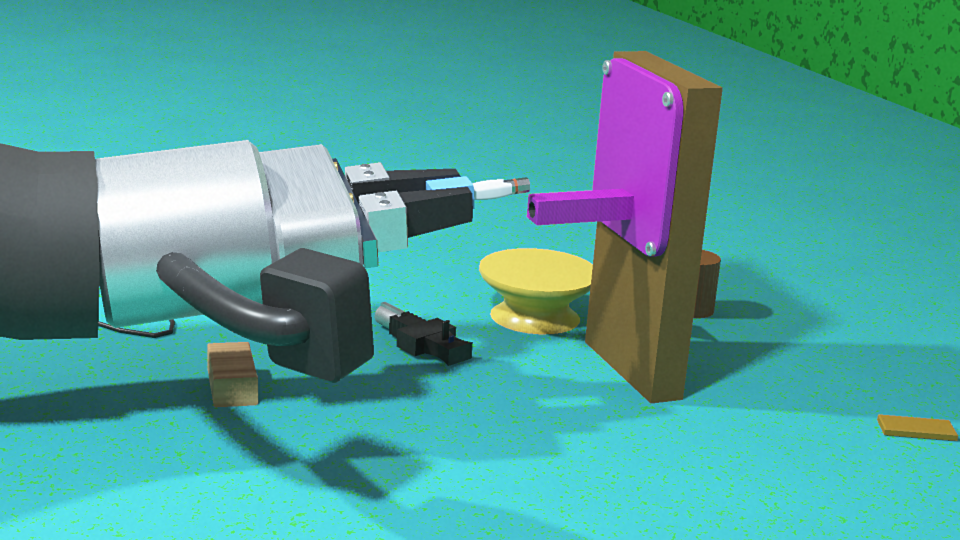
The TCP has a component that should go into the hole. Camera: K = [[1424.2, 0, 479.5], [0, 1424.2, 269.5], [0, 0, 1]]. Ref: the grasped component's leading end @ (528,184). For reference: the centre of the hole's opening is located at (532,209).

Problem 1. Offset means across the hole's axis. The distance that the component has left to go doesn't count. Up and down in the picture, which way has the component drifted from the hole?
Up
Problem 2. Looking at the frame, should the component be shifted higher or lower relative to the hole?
Lower
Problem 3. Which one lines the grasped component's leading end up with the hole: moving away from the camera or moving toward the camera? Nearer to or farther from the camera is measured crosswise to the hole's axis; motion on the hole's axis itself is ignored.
away
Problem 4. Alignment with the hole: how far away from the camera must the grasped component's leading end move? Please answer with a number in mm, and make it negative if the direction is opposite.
+2.1
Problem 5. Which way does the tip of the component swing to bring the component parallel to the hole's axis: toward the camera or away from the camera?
away
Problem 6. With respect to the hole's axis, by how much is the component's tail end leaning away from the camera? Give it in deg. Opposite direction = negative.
+7
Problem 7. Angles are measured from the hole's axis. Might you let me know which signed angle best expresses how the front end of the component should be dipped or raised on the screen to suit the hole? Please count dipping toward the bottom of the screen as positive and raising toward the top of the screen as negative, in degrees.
+4°
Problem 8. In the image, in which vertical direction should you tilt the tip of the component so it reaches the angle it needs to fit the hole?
Down
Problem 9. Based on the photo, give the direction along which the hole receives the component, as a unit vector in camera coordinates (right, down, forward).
[0.93, -0.07, 0.36]
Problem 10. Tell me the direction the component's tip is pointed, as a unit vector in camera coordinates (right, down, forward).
[0.96, -0.14, 0.24]
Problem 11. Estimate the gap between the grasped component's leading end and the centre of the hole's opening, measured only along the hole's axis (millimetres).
2.1
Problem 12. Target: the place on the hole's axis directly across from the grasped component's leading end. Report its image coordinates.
(527,209)
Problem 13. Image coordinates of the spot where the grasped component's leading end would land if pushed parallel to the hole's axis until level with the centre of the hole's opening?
(532,184)
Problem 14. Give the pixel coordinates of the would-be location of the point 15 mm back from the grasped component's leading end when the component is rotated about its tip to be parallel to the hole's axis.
(497,186)
